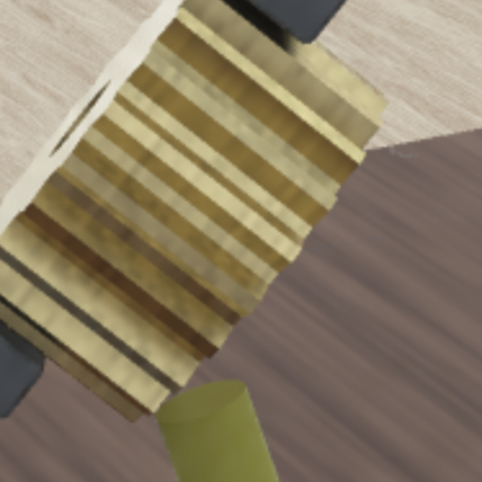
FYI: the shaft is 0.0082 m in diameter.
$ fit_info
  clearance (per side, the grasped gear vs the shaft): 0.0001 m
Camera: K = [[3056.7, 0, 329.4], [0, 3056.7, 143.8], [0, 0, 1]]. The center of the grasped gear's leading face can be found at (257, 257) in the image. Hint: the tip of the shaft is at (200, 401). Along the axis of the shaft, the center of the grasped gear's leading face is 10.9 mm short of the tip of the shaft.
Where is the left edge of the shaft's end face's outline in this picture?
(155, 417)

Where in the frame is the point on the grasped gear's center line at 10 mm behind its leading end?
(163, 184)

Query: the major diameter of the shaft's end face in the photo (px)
96

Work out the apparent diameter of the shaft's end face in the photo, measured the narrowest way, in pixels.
30

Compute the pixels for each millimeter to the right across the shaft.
11.8

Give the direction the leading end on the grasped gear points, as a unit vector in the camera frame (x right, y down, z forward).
[0.78, 0.62, 0.13]

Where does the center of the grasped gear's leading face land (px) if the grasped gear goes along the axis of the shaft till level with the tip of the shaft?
(297, 373)

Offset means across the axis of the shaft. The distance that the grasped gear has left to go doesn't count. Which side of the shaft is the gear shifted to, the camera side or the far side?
The camera side, 1.8 mm.

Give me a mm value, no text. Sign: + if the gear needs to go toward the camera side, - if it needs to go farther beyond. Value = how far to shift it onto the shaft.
-1.8

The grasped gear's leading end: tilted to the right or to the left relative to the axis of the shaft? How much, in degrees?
32° right

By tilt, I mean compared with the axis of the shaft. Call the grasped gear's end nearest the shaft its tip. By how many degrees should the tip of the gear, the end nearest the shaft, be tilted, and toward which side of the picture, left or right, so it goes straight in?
32° to the left

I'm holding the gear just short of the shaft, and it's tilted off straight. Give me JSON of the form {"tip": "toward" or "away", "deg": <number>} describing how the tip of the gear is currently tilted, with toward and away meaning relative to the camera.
{"tip": "toward", "deg": 7}

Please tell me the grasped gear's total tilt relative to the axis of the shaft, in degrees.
33
